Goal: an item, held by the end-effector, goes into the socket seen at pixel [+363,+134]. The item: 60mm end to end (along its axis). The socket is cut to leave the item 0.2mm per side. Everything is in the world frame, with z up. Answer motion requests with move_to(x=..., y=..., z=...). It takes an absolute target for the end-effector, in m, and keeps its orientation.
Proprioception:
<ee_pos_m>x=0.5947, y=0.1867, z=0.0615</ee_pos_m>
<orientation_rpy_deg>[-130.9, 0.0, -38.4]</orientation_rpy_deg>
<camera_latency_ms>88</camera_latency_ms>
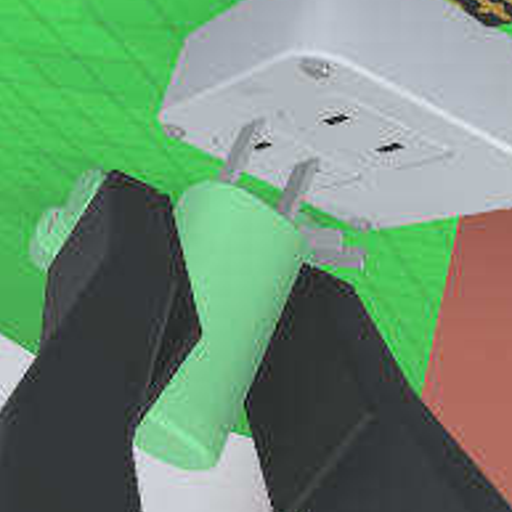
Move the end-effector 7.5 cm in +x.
move_to(x=0.6697, y=0.1867, z=0.0615)
